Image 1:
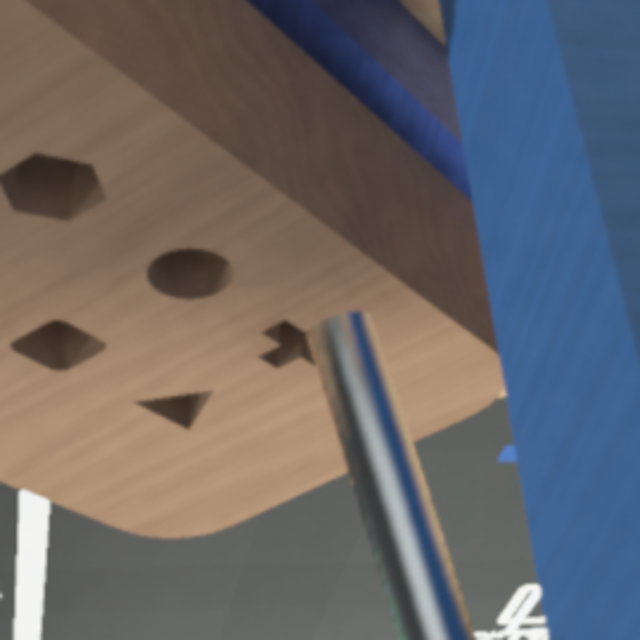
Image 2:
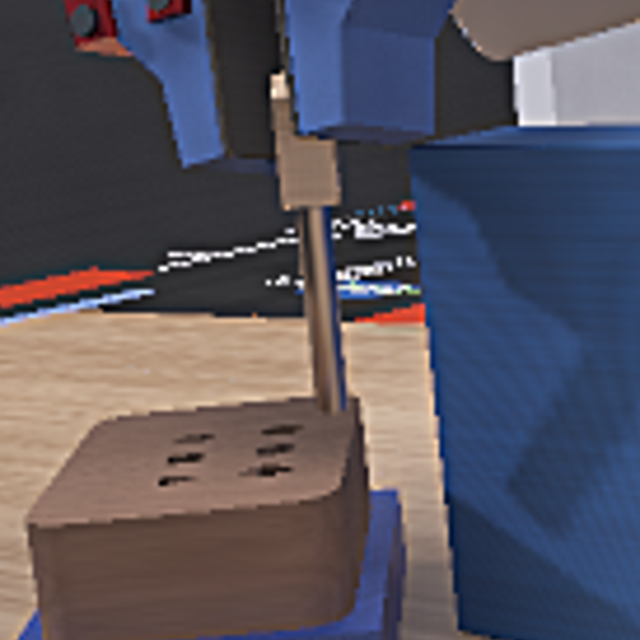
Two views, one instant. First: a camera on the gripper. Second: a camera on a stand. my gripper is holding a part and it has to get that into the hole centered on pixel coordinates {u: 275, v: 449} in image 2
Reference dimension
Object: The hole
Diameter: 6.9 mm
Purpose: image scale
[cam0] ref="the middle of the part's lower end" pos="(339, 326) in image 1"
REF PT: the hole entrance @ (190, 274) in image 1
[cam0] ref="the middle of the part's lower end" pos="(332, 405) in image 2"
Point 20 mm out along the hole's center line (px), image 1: (186, 496)
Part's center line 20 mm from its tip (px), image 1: (417, 572)
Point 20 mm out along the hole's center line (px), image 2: (260, 326)
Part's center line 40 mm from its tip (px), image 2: (309, 168)
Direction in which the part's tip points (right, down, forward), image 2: [0.09, 0.84, 0.54]
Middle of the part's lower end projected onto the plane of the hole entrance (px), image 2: (337, 451)
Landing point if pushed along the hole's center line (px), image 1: (333, 252)
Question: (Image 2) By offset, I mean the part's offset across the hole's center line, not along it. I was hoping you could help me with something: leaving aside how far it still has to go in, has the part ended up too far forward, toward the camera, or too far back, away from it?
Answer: forward
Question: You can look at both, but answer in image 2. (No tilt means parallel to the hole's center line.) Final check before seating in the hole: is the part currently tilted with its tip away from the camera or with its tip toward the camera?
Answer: It is tilted with its tip 18° away from the camera.
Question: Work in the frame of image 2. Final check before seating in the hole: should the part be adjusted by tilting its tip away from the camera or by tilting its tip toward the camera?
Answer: It should be adjusted by tilting its tip 18° toward the camera.
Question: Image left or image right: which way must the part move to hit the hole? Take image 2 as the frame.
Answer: Image left
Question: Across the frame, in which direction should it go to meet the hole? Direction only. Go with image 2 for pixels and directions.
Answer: left
